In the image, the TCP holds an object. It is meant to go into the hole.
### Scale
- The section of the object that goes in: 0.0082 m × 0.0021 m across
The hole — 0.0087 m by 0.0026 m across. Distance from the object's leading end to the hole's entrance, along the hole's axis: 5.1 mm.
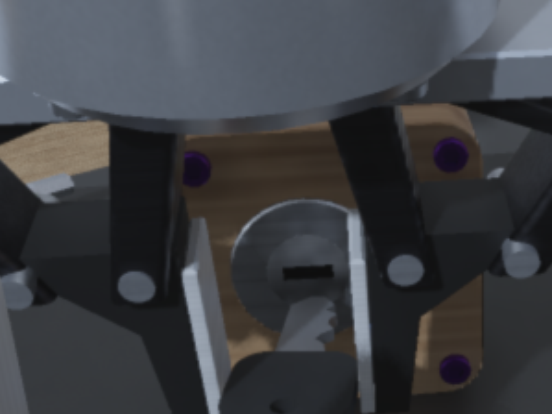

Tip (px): (318, 302)
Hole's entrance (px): (308, 272)
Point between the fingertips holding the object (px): (294, 389)
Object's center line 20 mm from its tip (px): (300, 363)
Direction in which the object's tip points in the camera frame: [0.04, -0.45, 0.89]
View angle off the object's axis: 29 degrees
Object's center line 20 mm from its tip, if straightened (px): (316, 362)
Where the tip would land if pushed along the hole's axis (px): (319, 288)
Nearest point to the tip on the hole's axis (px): (307, 285)

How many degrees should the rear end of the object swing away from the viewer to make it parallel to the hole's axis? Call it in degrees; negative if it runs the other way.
-1

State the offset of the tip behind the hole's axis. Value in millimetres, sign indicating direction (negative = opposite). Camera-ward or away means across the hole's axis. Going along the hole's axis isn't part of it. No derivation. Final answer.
3.1

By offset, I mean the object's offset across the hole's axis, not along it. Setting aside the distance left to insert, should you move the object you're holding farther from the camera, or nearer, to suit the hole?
Nearer

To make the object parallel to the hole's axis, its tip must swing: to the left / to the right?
Left

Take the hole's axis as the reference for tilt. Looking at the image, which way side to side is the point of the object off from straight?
Right
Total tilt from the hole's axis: 7 degrees
